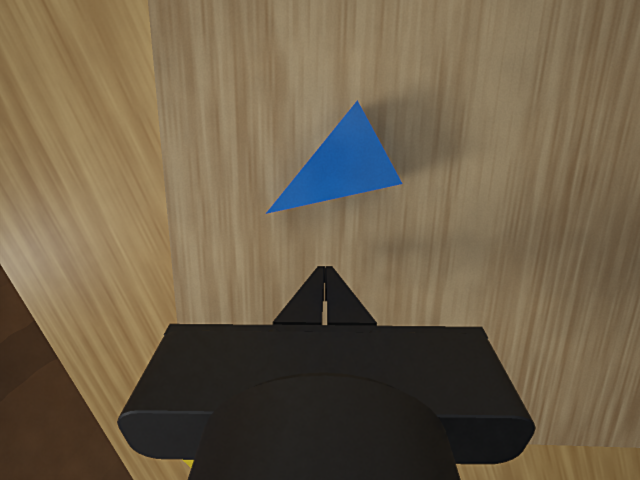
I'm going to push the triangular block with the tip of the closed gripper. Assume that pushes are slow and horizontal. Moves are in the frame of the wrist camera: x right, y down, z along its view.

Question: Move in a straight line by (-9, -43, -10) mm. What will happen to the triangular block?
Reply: It slides, and turns clockwise by about 25° (seen from above).
